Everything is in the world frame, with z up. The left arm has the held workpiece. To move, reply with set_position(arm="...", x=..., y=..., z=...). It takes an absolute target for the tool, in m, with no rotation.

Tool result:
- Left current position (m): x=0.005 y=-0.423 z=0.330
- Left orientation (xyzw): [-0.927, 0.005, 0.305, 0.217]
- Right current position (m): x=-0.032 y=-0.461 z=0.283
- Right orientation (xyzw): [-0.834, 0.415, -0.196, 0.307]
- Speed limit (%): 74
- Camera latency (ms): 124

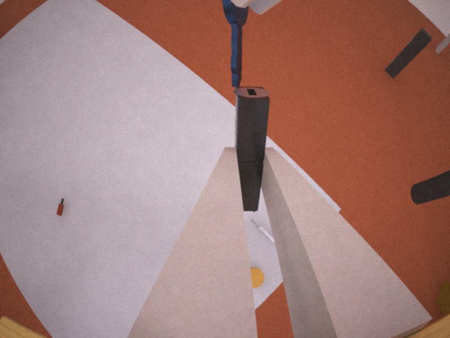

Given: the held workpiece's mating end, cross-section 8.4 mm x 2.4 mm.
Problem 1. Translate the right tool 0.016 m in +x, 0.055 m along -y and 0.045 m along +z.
set_position(arm="right", x=-0.016, y=-0.516, z=0.328)
